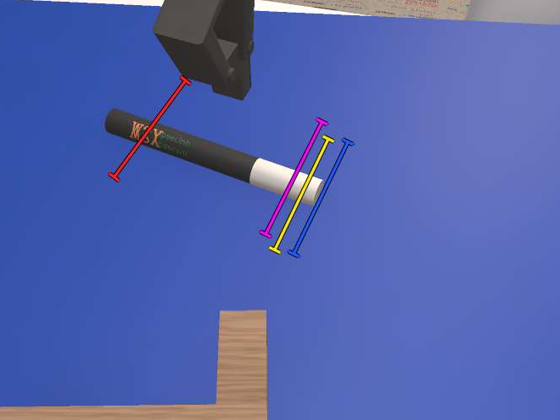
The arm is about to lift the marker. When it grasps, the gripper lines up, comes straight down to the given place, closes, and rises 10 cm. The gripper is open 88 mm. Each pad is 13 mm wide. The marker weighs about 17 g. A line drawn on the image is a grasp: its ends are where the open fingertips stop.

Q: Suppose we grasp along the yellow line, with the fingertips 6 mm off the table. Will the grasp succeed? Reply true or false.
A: true
